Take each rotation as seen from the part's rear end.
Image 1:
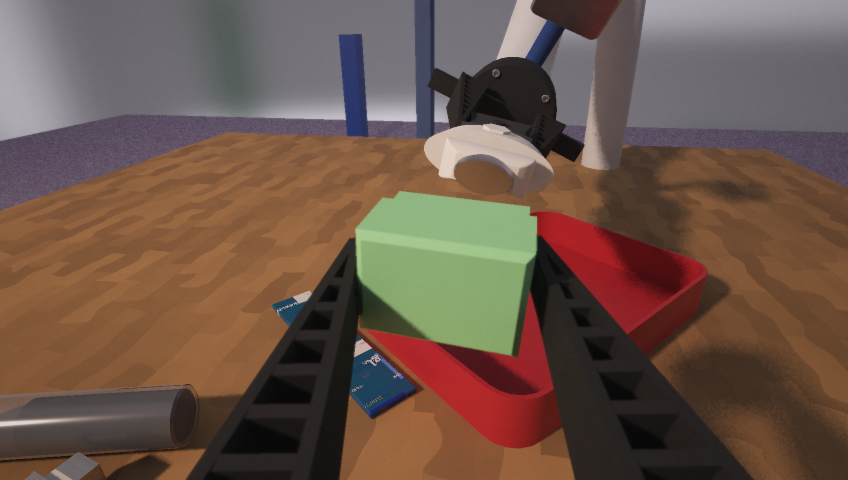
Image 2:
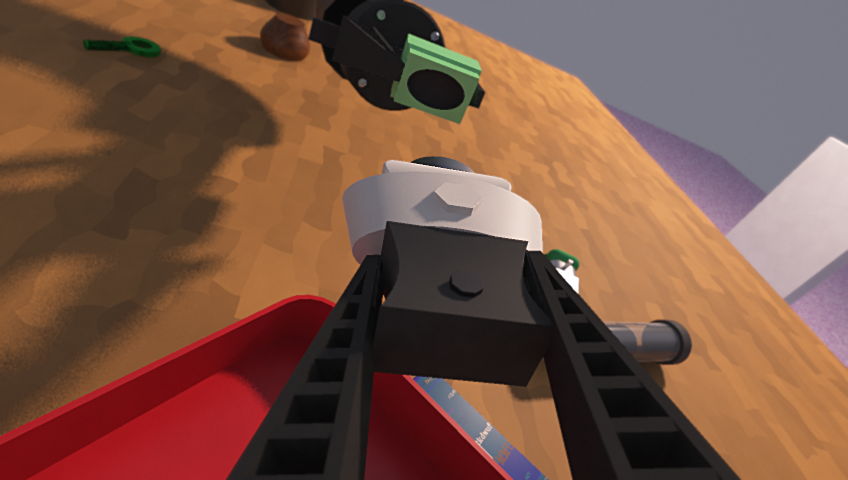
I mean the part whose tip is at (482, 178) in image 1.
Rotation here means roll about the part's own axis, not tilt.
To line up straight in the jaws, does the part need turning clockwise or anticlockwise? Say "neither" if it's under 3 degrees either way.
anticlockwise
